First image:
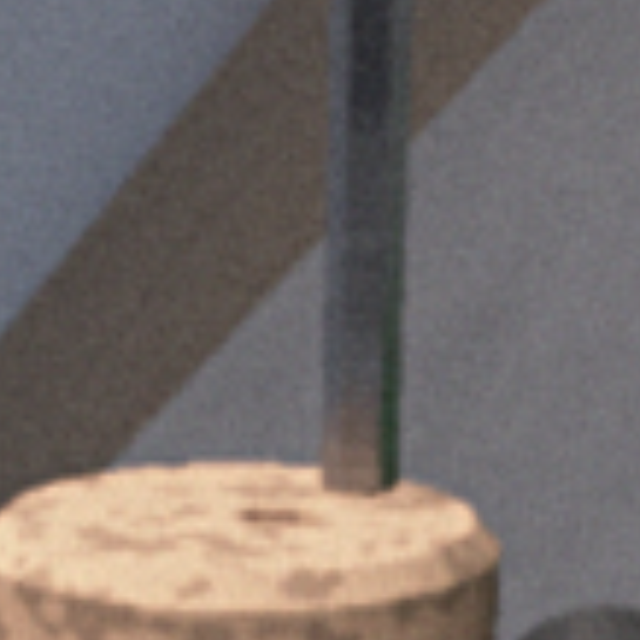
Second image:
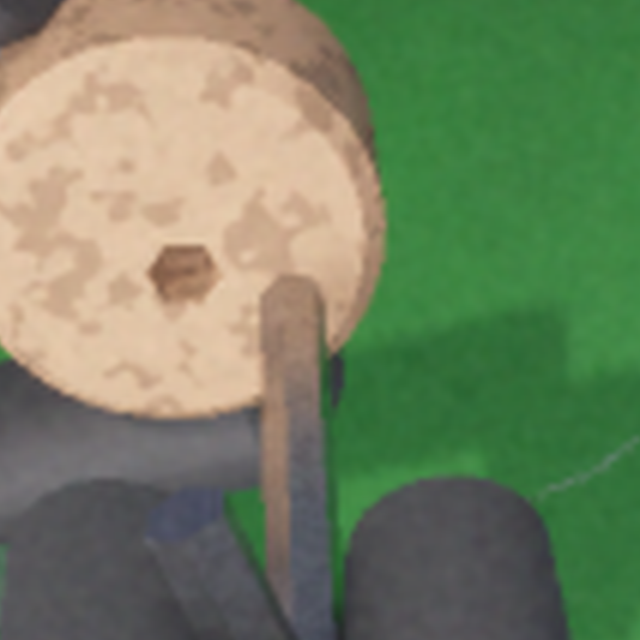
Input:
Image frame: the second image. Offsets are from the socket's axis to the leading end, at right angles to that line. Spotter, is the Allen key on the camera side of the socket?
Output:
No

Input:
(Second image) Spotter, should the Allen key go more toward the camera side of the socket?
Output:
Yes

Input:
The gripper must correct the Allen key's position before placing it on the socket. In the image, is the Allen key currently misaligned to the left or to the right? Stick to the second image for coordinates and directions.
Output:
To the right

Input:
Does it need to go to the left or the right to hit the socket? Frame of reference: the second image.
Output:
left
